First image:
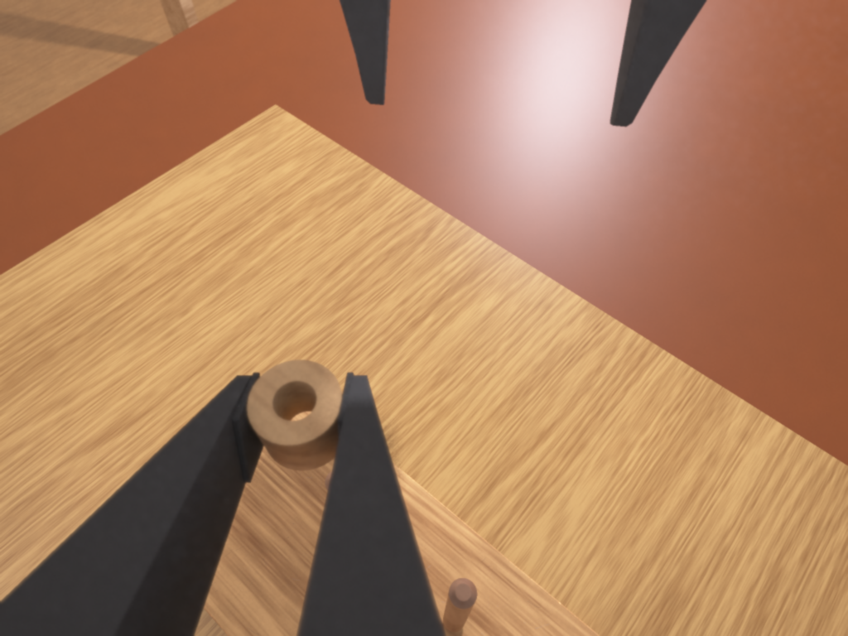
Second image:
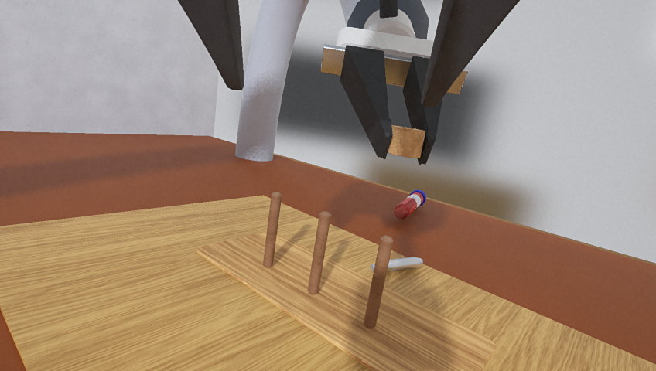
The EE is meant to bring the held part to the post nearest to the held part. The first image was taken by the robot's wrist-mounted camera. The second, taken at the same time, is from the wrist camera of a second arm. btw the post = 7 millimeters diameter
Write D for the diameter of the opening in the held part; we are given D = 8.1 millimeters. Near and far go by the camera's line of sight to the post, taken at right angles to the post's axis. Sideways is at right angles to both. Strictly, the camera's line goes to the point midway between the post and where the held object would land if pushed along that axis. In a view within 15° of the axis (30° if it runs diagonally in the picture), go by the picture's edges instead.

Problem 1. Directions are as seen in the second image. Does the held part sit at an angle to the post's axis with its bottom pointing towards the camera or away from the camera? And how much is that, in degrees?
0°

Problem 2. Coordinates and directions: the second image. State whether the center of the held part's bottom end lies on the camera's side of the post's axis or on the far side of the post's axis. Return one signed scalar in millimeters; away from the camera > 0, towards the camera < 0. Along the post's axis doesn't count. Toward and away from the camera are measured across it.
4.1

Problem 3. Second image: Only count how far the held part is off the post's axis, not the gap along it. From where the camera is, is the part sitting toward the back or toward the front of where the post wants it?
back

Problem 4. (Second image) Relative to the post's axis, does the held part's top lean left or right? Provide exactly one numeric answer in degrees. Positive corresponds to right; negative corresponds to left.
0

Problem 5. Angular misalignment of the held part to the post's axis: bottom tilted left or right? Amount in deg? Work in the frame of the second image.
0°
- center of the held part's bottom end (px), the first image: (306, 429)
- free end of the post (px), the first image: (337, 479)
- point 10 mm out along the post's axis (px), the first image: (332, 466)
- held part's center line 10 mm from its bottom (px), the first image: (298, 408)
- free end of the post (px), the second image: (387, 236)
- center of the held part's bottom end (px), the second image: (403, 154)
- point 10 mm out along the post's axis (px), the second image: (390, 218)
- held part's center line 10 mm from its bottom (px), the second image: (406, 135)
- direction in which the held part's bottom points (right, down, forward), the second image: [-0.15, 0.96, 0.22]
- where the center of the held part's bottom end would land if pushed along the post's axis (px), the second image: (386, 234)
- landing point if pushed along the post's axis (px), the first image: (334, 494)
